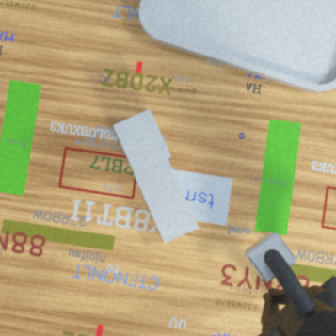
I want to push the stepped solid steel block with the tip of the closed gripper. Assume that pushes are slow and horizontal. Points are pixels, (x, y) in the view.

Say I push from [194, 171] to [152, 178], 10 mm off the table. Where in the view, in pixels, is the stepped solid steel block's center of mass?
[147, 158]

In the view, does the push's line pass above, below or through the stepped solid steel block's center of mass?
Below it

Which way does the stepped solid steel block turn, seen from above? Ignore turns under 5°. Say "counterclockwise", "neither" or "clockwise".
clockwise
